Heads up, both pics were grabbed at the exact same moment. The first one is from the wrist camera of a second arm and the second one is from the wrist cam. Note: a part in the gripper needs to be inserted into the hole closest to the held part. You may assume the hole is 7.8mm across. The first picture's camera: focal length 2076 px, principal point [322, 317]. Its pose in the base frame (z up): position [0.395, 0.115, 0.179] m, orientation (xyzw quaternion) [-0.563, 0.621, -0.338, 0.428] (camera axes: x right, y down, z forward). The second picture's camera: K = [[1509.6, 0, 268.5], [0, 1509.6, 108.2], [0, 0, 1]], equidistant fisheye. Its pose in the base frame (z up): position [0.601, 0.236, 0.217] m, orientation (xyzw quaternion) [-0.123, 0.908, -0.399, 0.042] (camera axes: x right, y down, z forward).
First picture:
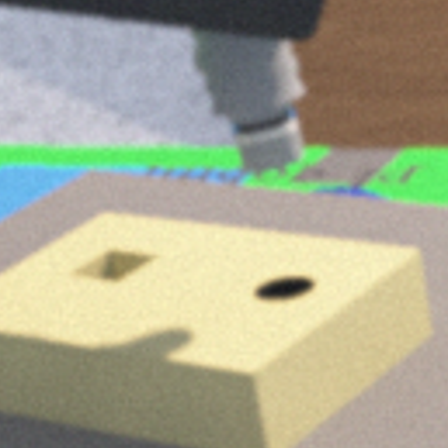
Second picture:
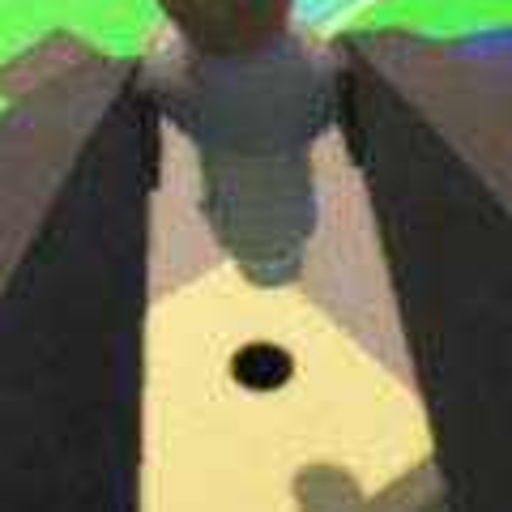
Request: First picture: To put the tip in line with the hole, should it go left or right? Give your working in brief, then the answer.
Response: Tip at [274, 163], hole at [284, 288]
Gap along the axis ≈ 16.3 mm
Pushed straight in, it lands at [295, 288]
Its miss has a component of 10.9 px right
Scale that way ≈ 8.24 px/mm
Offset = 10.9 / 8.24 = 1.3 mm
Final answer: Left

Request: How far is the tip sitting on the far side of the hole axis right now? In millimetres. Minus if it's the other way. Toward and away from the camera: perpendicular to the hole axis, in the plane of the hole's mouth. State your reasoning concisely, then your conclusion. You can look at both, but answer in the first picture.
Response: The first picture: tip at [274, 163], hole at [284, 288]
The second picture: tip at [270, 263], hole at [261, 366]
Let g be the gap along the axis, d the offset away from the first picture's camera, and s the offset to the right in the first picture
s ≈ 1.3 mm
In the first picture it looks 14.8 mm out along the axis: 0.92 g + 0.39 d = 14.8
In the second picture it looks 0.6 mm across the axis (right is positive): -0.99 d + 0.16 s = 0.6
Solving: g = 16.3 mm, d = -0.4 mm
Final answer: -0.4

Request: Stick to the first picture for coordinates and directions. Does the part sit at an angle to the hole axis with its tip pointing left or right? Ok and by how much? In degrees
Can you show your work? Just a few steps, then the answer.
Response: Tip at [274, 163]
10 mm back along its center line: [252, 83]
If it were straight, that would be at [260, 84]
The difference has a component of 7.2 px left
At about 8.6 px/mm, that's 7.2 / 8.6 = 0.8 mm
Its rear end leans asin(0.8 / 10) = 5° that way, so its tip points right
Final answer: 5° right

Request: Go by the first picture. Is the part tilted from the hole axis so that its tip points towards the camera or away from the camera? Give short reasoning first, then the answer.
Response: If it were straight, the part would be seen about 71° from end-on
It's seen about 77° from end-on
Its rear end leans 77 - 71 = 6° away from the camera, so its tip points towards the camera
Final answer: Towards
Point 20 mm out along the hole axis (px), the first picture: [257, 135]
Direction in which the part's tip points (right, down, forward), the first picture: [0.24, 0.92, 0.31]
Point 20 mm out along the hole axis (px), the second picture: [265, 248]
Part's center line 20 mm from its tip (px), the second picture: [250, 135]
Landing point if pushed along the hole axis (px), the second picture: [267, 358]
